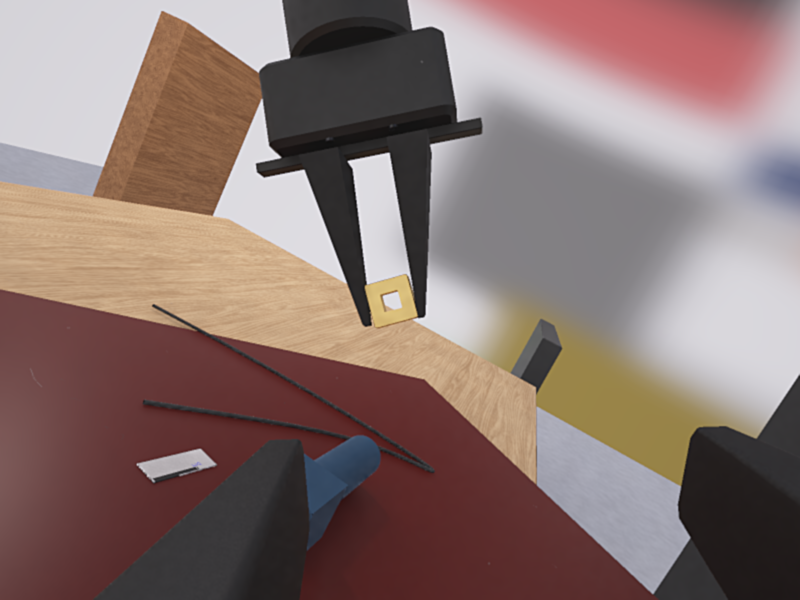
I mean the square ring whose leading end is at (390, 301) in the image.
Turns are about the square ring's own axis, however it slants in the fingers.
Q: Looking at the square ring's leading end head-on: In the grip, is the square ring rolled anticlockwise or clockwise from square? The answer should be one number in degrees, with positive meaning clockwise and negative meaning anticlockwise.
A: -6

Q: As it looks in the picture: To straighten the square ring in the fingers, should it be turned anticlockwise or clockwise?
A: clockwise

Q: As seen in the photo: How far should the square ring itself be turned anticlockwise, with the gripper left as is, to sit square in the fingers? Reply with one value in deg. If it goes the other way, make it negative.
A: -6

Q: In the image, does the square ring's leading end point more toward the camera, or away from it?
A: toward

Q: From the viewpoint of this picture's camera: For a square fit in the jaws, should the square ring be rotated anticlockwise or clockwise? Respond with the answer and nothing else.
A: clockwise
